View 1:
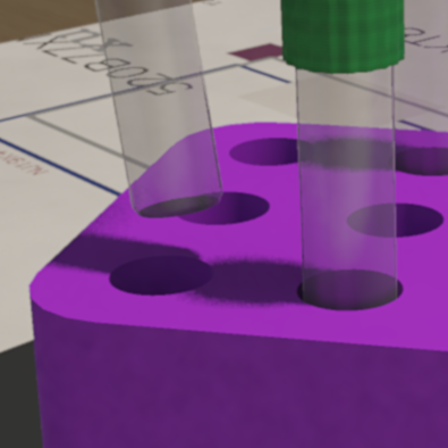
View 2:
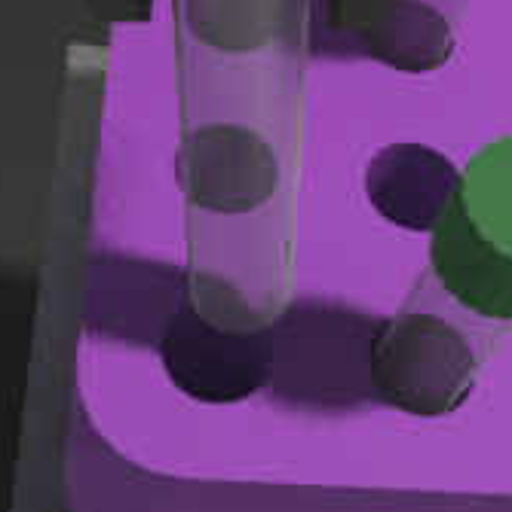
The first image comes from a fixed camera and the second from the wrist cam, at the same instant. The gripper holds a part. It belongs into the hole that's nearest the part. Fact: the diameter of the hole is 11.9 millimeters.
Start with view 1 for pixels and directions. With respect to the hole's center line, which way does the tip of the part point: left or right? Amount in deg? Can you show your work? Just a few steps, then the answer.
Tip at [179, 206]
20 mm back along its center line: [148, 32]
If it were straight, that would be at [168, 35]
The difference has a component of 19.6 px left
At about 9.16 px/mm, that's 19.6 / 9.16 = 2.1 mm
Its rear end leans asin(2.1 / 20) = 6° that way, so its tip points right
Final answer: right, 6°
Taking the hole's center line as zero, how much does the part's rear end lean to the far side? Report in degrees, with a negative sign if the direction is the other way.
+8
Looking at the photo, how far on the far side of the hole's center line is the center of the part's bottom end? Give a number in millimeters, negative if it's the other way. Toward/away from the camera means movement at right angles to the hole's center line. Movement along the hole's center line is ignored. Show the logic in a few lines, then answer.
View 1: tip at [179, 206], hole at [161, 275]
View 2: tip at [241, 292], hole at [218, 349]
Let g be the gap along the axis, d the offset away from view 1's camera, and s the offset to the right in view 1
s ≈ 2.4 mm
In view 1 it looks 7.6 mm out along the axis: 0.93 g + 0.38 d = 7.6
In view 2 it looks 0.3 mm across the axis (right is positive): -0.59 d + 0.81 s = 0.3
Solving: g = 7.0 mm, d = 2.8 mm
Final answer: +2.8
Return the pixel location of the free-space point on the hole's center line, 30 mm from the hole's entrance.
[144, 16]
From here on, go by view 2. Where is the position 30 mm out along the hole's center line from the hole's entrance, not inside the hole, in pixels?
[263, 216]
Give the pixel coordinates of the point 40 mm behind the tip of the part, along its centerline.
[241, 35]
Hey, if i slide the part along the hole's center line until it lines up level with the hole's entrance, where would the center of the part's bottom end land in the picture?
[231, 320]
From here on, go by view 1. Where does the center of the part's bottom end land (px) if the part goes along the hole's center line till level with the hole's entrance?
[182, 264]
